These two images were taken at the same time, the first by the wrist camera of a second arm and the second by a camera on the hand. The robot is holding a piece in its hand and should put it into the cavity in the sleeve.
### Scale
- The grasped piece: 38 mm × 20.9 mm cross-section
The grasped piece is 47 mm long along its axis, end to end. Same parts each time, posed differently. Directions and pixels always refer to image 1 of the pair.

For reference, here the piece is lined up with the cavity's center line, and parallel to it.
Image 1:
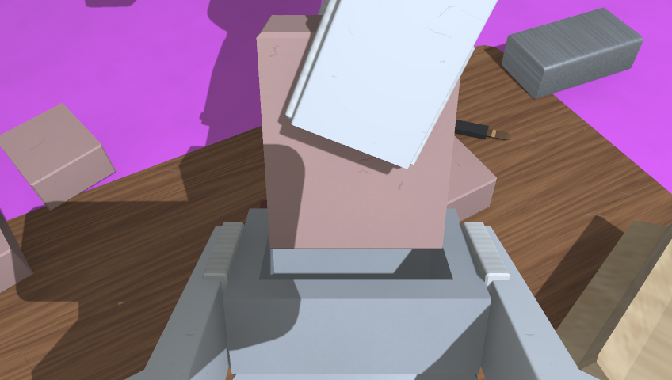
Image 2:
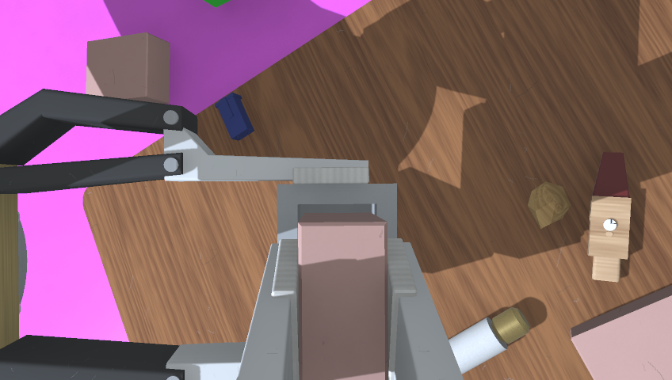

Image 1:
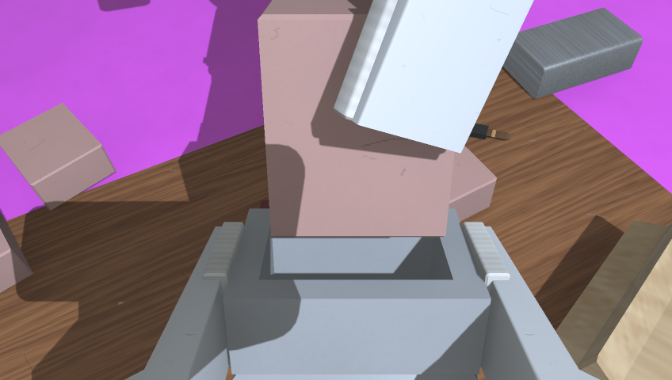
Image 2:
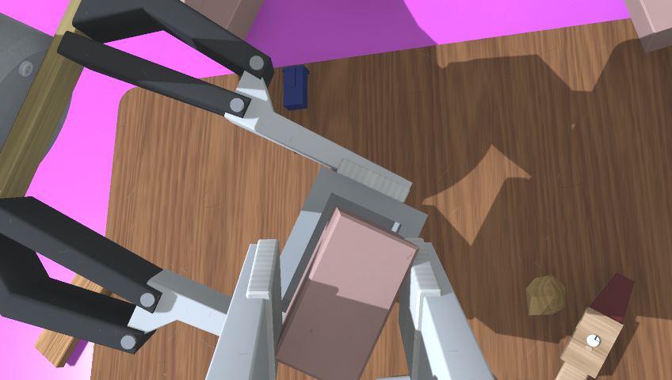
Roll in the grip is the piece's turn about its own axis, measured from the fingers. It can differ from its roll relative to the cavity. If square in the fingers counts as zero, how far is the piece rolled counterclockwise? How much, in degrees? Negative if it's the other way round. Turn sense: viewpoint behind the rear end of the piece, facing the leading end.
-25
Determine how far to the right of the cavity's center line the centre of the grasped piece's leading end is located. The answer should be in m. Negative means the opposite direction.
0.0004
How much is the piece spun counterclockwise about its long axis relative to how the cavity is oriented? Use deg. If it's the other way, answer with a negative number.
0
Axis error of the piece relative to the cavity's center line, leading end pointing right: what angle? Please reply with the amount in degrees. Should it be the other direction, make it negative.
0
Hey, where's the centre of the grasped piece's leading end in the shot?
(356, 215)
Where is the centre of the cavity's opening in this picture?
(354, 247)
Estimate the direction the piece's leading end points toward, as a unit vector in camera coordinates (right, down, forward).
[0.00, 0.89, 0.45]

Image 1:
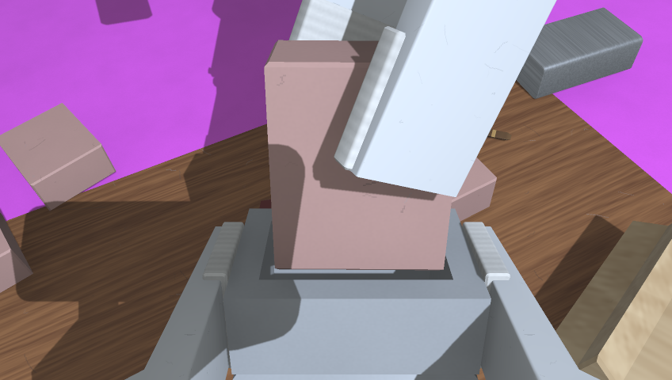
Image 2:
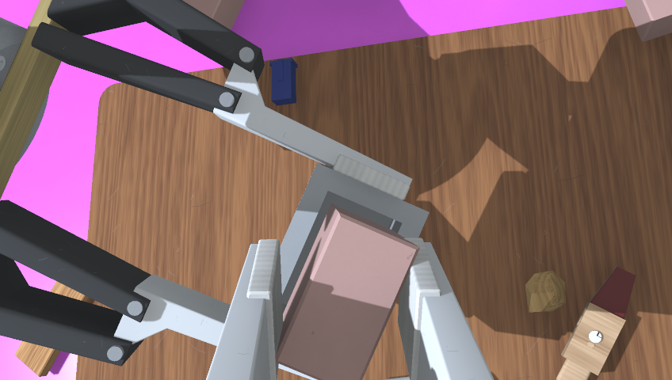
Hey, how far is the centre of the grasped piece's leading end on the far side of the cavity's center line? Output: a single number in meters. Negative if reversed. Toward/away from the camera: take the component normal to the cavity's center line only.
0.0001
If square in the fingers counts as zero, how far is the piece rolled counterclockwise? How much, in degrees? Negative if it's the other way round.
-24
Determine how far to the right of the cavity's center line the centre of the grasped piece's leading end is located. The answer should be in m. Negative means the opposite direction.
0.0008
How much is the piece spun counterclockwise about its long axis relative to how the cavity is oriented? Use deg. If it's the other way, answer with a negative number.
0
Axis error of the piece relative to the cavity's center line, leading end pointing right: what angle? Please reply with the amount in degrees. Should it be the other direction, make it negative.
0
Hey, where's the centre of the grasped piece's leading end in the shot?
(357, 246)
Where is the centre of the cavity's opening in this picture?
(354, 247)
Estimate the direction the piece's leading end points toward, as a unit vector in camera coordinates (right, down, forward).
[-0.01, 0.89, 0.45]

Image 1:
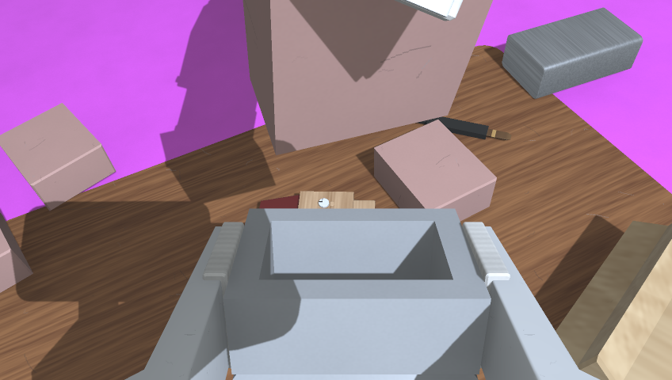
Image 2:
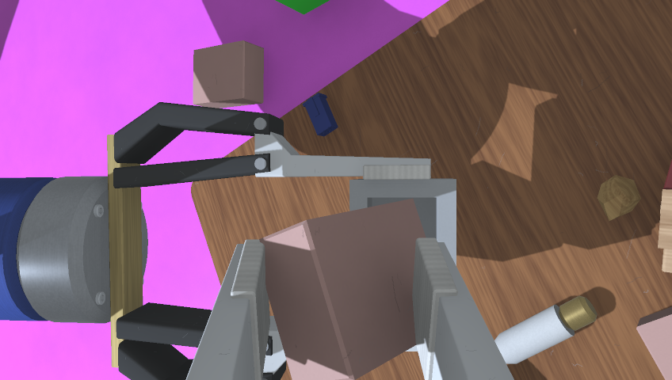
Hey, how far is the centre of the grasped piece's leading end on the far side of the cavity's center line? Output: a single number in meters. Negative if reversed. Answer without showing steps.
0.0025
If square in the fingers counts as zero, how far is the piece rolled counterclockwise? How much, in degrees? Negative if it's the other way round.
23
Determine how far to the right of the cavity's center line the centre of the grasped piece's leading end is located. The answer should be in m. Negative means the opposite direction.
-0.0019
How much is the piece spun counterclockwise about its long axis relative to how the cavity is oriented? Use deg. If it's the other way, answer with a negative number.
20
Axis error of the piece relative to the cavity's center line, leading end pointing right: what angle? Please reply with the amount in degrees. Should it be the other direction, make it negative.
-5
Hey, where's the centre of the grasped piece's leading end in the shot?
(347, 99)
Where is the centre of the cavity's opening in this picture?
(354, 247)
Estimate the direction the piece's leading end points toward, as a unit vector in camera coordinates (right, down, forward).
[-0.07, 0.51, 0.86]
